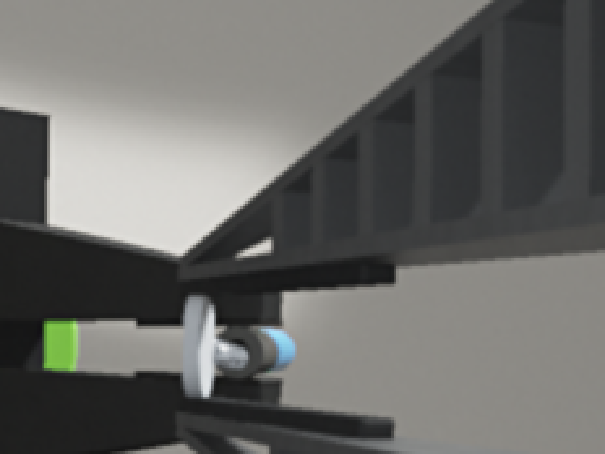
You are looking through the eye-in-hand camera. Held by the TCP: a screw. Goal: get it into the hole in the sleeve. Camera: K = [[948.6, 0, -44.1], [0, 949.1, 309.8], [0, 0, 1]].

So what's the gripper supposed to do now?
Tilt the screw's tail end 3 degrees down in the image, pivoting on its tip. Move the screw 0.6 mm left and 1.0 mm up in the image. Then guide it straight in.
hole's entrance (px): (236, 352)
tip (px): (237, 357)
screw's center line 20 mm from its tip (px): (217, 352)
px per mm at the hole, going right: 5.6
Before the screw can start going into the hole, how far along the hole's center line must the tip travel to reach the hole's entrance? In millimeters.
Hard to tell when looking along the axis: roughly 0 to 14 mm. A side view would settle it.
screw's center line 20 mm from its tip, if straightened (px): (216, 358)
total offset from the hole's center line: 1.1 mm
